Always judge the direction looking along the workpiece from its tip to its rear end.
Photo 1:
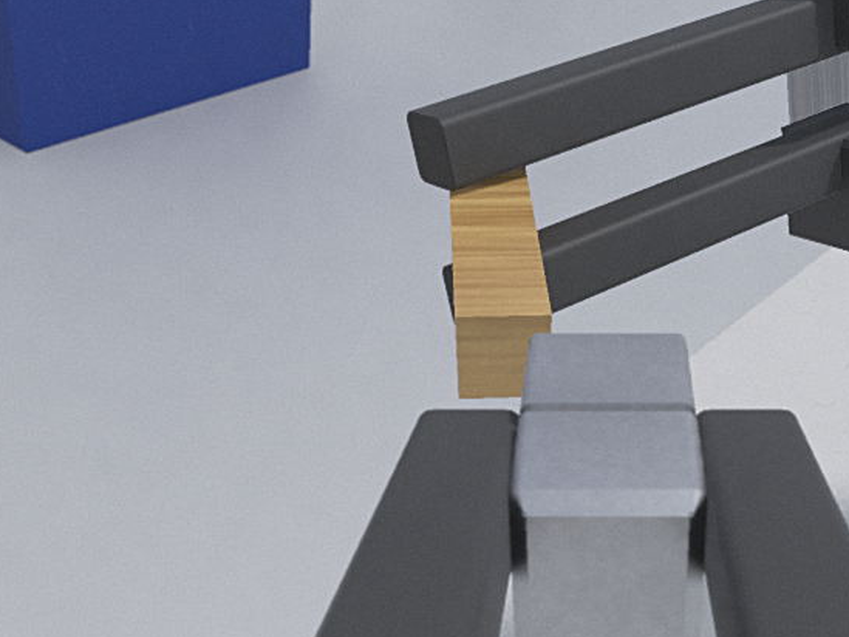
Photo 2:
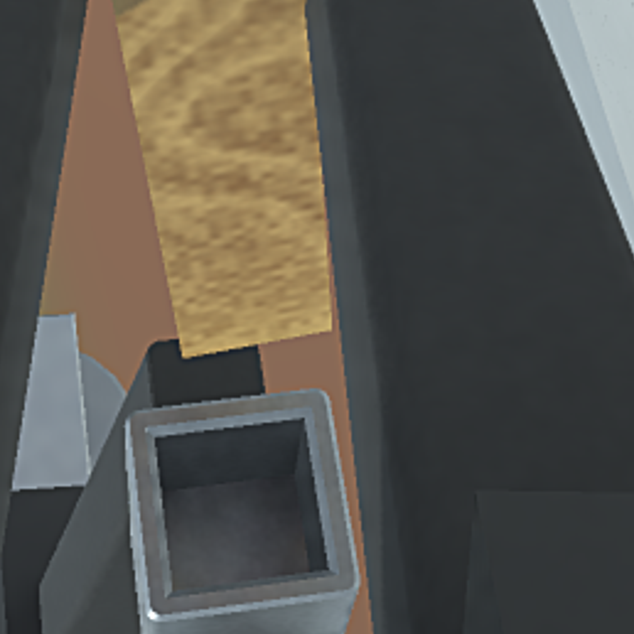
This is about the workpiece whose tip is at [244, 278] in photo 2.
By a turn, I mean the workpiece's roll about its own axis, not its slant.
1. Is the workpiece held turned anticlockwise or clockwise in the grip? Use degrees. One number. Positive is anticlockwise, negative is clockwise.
-10
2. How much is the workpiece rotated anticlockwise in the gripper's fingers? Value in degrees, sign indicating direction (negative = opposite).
-10
